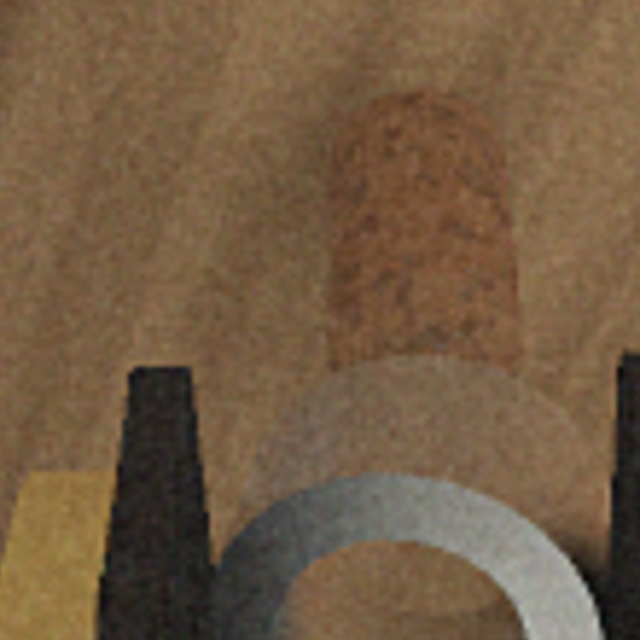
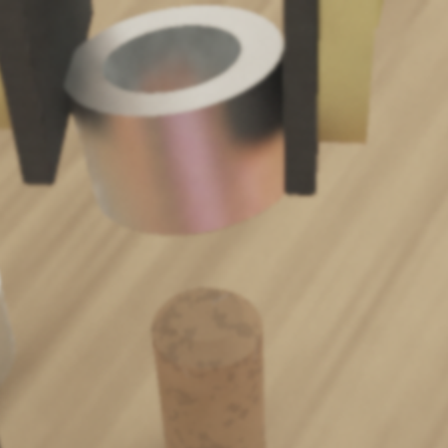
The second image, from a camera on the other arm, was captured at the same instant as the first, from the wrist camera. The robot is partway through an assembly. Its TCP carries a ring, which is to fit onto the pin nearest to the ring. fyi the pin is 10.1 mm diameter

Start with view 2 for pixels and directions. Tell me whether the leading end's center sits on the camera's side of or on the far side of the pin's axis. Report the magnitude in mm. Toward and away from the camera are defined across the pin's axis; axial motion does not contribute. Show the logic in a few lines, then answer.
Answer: View 2: leading end at (197, 178), pin at (206, 313)
View 1: leading end at (430, 517), pin at (426, 374)
Let g be the gap along the axis, d the offset away from view 2's camera, and s the offset to the right in view 2
s ≈ 0.1 mm
In view 2 it looks 10.8 mm out along the axis: 0.71 g + 0.71 d = 10.8
In view 1 it looks 6.5 mm out along the axis: 0.59 g - 0.8 d - 0.09 s = 6.5
Solving: g = 13.4 mm, d = 1.8 mm
Answer: 1.8 mm to the far side
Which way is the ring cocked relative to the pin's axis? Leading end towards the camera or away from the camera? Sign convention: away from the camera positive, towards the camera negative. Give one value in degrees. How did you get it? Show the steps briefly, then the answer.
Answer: Leading end at (197, 178)
10 mm back along its center line: (172, 61)
If it were straight, that would be at (190, 71)
The difference has a component of 12.7 px away from the camera
At about 8.15 px/mm, that's 12.7 / 8.15 = 1.6 mm
Its tail end leans asin(1.6 / 10) = 9° that way, so its leading end points towards the camera
Answer: -9
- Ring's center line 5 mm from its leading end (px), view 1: (417, 577)
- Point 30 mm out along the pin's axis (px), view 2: (183, 6)
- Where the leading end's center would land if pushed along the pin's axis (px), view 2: (206, 298)
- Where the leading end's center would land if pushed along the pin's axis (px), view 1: (423, 344)
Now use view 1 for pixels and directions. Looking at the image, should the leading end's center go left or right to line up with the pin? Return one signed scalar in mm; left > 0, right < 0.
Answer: -0.1
